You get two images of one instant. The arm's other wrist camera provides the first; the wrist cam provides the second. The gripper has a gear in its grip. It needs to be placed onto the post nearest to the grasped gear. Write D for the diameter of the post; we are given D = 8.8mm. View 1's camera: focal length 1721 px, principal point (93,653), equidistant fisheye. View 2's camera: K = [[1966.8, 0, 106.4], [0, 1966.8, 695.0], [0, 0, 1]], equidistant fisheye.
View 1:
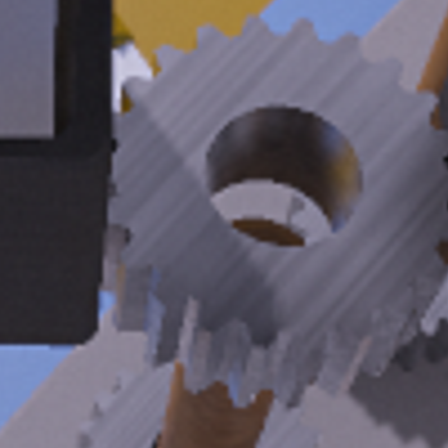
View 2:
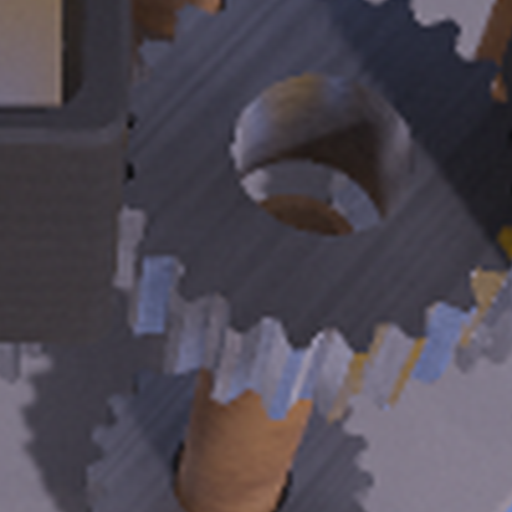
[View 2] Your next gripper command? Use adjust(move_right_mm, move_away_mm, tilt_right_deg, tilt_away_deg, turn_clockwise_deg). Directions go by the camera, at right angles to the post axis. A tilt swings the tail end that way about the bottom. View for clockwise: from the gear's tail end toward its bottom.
adjust(-0.1, 0.3, 0, 0, 0)
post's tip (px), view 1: (259,263)
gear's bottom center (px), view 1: (263,245)
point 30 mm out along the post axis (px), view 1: (323,41)
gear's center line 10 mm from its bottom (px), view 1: (282,181)
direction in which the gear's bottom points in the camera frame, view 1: [-0.03, 0.20, 0.98]
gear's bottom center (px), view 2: (301,235)
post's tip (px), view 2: (297,245)
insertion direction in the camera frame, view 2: [-0.03, 0.20, 0.98]
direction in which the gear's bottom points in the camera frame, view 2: [-0.03, 0.20, 0.98]
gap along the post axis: 2.3 mm
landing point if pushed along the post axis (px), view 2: (296,250)
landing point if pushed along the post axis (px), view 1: (259,259)
